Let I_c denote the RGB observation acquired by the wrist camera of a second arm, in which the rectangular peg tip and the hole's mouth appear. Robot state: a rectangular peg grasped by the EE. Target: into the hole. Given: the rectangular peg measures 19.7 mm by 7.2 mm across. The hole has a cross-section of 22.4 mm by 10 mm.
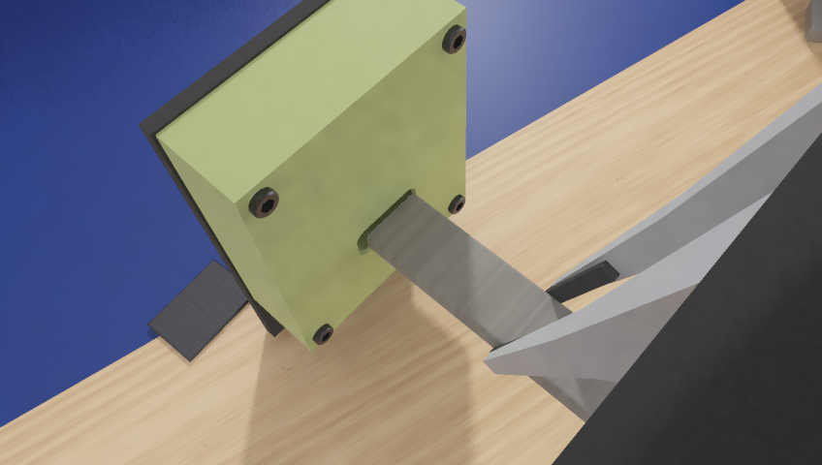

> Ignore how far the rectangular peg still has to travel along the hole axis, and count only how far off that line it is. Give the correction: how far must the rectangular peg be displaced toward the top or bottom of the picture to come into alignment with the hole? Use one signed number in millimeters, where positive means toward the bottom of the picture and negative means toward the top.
+1 mm
